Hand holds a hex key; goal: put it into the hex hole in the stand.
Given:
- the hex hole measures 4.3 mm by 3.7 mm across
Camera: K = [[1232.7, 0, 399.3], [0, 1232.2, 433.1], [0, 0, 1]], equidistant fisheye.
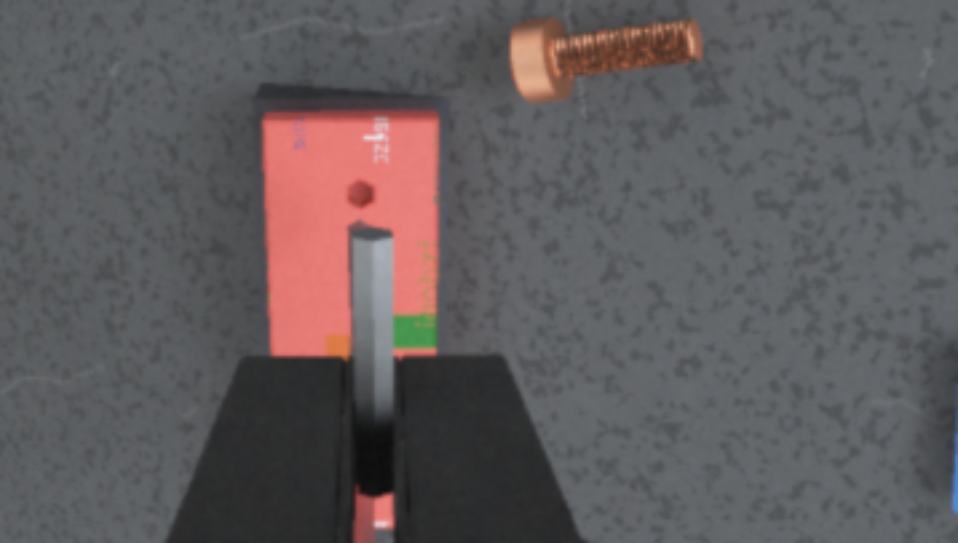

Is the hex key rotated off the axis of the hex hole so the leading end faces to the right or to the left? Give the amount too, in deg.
2 deg left

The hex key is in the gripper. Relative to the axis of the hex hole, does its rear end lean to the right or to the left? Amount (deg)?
2 deg right

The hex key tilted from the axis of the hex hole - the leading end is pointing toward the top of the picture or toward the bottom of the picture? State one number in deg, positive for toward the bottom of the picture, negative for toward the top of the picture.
-3

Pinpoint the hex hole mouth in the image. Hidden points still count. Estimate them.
(360, 194)

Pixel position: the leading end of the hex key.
(359, 231)

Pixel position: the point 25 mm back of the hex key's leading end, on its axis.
(364, 307)

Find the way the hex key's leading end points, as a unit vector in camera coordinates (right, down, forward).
[-0.05, -0.48, 0.87]

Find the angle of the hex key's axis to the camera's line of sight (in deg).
19

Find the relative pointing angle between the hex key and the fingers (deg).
4

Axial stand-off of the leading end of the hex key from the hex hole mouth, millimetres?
Can't tell exactly from nearly end-on: about 5 to 24 mm. A side view would help.

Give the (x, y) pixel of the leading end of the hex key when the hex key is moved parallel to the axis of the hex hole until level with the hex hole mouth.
(360, 193)

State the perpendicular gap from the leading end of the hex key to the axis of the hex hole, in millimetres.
0.2
